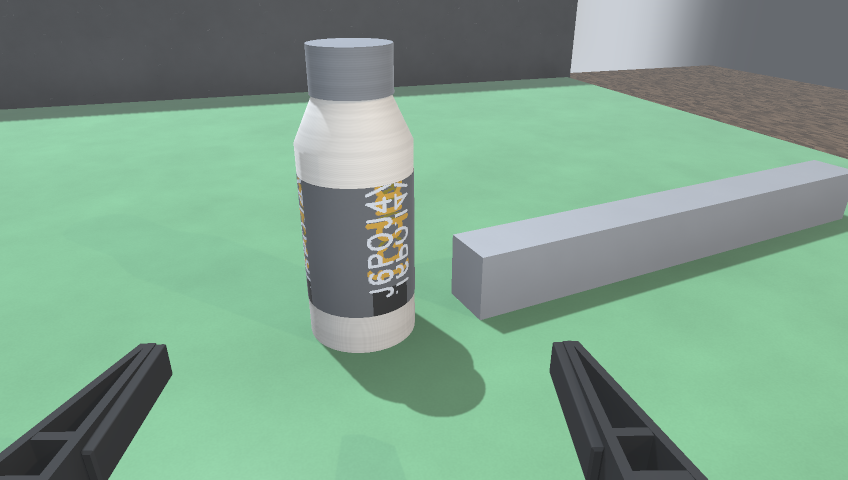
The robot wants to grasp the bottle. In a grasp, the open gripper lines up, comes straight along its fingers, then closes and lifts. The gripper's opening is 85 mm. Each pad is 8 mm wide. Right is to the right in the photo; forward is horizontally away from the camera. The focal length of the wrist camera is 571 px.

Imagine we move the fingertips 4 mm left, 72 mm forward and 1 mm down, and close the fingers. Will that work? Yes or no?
No

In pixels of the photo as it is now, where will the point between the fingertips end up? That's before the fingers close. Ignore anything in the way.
(369, 229)
